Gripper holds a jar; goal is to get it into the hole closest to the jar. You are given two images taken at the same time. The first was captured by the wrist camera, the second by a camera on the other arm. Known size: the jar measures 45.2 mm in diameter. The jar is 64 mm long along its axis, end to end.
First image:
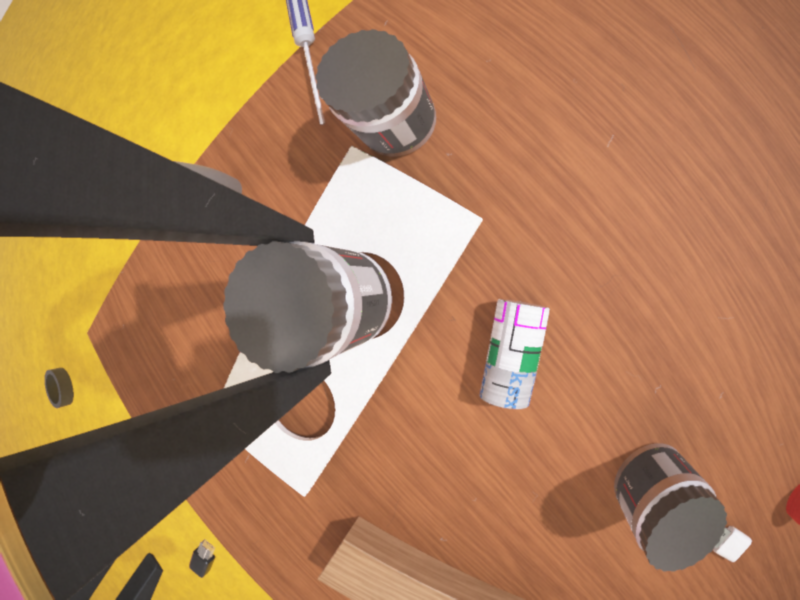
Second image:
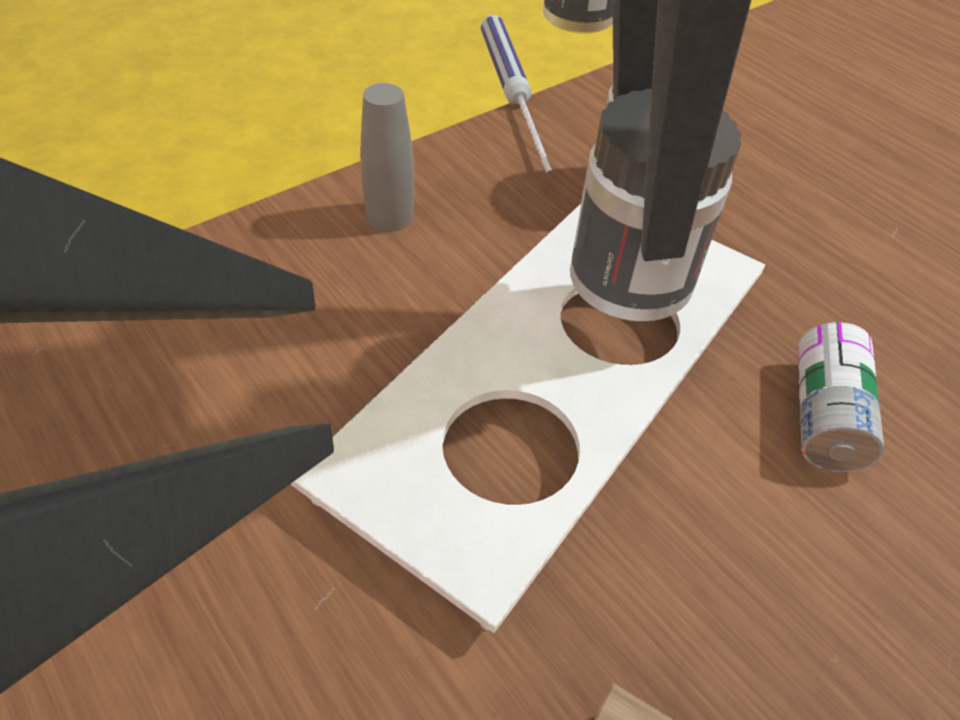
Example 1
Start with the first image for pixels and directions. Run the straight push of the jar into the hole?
Yes. It's lined up and straight, so slide it straight in.

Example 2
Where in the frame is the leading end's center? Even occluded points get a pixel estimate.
x=346, y=298

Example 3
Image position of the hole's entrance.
x=361, y=296

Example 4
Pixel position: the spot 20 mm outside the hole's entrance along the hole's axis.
x=347, y=298

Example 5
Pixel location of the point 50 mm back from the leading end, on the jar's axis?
x=294, y=305

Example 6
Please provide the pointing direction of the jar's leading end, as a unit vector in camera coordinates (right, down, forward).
[0.24, -0.05, 0.97]

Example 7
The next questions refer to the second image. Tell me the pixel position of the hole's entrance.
x=620, y=319

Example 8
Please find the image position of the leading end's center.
x=630, y=279

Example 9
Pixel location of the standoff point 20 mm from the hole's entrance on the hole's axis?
x=630, y=281

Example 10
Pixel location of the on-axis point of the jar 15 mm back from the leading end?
x=638, y=248

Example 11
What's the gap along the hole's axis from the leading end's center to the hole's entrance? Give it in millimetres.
21.2 mm

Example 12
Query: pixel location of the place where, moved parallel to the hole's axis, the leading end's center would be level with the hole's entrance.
x=620, y=319

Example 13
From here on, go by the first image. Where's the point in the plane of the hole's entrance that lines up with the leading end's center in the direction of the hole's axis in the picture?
x=361, y=296

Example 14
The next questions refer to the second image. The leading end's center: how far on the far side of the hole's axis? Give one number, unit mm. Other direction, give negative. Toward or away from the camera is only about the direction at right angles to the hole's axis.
-0.2
